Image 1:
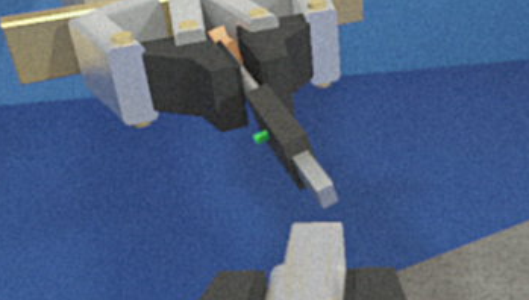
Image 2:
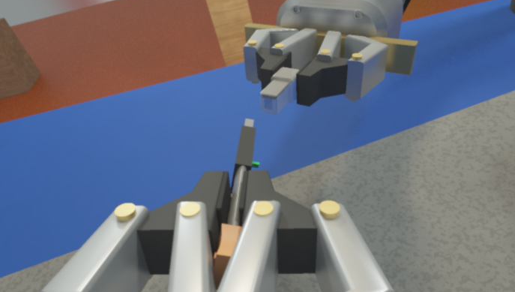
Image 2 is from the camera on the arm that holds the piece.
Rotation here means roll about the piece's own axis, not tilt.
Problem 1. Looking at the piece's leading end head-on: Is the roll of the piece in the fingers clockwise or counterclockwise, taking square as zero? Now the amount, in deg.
Counterclockwise, 13°
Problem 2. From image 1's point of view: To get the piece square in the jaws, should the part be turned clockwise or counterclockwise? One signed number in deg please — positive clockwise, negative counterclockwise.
13
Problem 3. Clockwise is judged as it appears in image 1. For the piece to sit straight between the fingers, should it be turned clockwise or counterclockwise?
Clockwise
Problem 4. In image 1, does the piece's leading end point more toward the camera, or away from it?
Toward
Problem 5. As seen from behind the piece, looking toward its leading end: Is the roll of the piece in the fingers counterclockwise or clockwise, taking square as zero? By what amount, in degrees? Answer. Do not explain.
Clockwise, 13°
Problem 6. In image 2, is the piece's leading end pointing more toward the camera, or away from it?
Away
